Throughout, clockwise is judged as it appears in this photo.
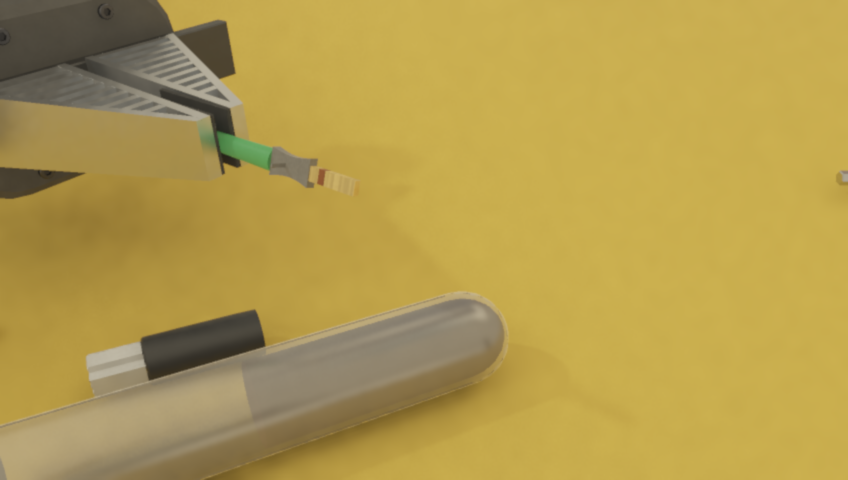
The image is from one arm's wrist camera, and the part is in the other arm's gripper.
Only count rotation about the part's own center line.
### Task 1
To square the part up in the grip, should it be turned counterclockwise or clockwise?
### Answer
Counterclockwise

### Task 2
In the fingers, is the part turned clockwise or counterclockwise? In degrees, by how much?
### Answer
Clockwise, 21°
